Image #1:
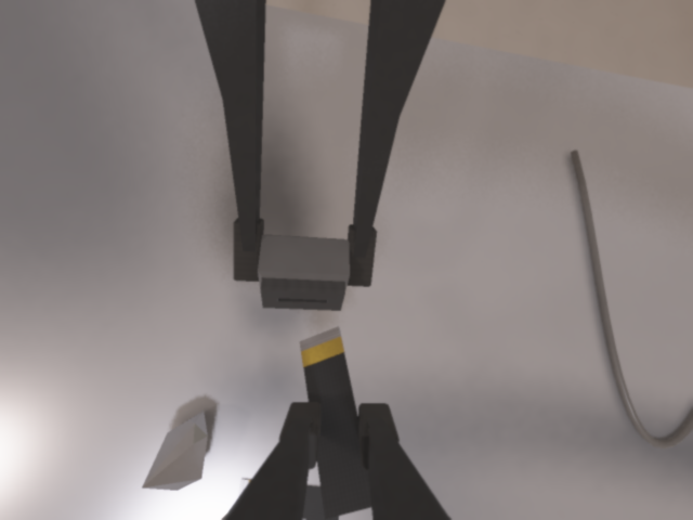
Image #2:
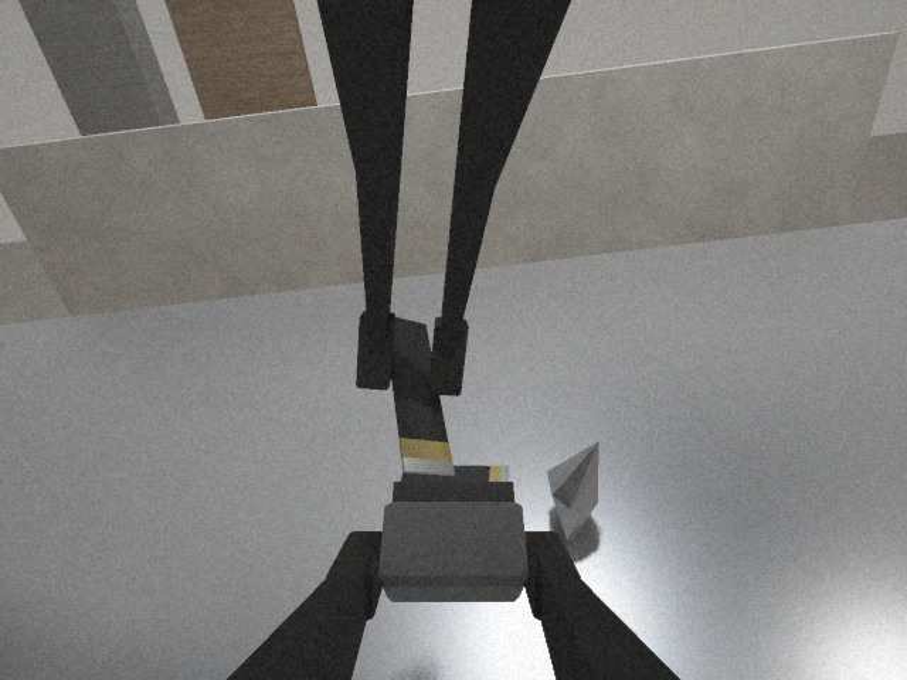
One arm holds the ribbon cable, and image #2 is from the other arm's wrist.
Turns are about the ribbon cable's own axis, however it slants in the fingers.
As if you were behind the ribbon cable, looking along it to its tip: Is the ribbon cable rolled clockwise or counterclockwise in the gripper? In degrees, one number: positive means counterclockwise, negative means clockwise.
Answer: 26
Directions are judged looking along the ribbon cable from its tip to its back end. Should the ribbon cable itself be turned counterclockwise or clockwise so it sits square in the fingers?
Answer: counterclockwise
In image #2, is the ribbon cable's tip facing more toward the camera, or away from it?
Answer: toward
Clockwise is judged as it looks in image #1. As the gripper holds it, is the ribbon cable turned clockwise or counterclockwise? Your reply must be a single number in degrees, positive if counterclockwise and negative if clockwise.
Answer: 26
